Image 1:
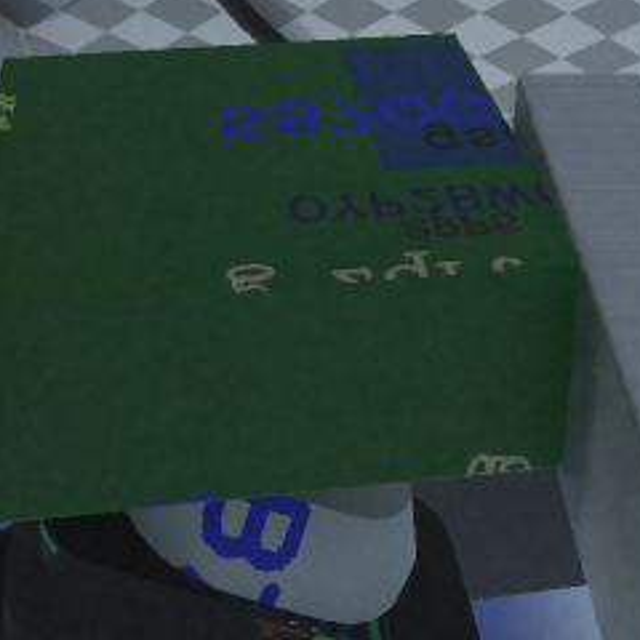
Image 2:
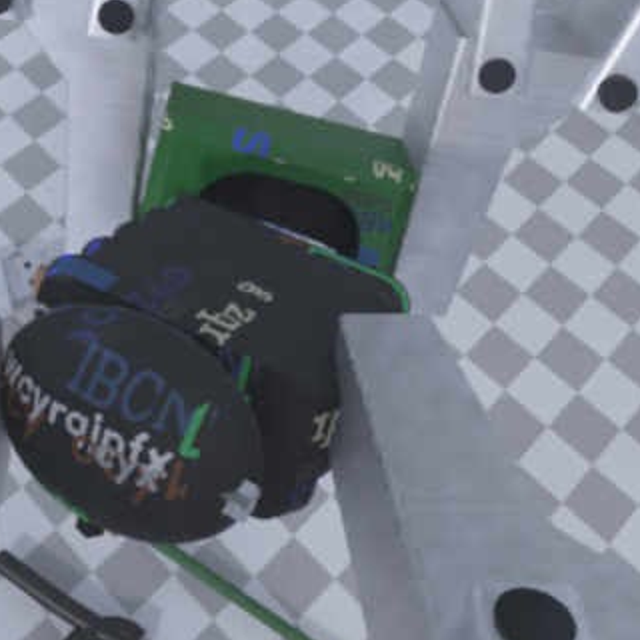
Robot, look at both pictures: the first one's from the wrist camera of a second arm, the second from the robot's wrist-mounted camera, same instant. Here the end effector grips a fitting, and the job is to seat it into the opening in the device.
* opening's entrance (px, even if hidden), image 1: (268, 374)
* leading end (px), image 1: (301, 443)
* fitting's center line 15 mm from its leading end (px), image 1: (217, 609)
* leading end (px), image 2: (290, 277)
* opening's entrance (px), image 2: (272, 235)
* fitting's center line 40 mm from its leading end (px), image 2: (139, 408)
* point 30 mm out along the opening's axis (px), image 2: (281, 357)
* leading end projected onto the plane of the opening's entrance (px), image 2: (287, 251)
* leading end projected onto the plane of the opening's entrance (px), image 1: (301, 354)
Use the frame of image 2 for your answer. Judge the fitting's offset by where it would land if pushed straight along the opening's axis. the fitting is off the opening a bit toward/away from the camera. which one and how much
away, 2.5 mm
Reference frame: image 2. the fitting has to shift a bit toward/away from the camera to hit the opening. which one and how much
toward, 2.5 mm
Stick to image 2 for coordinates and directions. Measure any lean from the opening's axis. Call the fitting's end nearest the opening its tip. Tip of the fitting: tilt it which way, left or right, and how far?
22° to the left
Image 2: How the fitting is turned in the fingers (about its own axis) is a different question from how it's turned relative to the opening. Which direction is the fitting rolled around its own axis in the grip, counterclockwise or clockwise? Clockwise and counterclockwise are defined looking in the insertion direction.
clockwise
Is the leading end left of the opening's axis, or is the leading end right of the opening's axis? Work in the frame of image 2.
right
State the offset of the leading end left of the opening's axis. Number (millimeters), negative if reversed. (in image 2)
-1.8
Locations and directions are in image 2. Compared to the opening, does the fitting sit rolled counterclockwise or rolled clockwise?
counterclockwise
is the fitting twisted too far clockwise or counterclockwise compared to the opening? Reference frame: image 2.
counterclockwise
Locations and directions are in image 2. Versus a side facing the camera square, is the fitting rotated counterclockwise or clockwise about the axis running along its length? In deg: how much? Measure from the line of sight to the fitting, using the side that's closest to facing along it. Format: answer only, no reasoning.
counterclockwise, 29°
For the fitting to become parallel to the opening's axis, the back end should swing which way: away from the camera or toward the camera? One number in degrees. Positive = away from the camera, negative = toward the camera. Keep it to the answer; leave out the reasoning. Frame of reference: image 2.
11
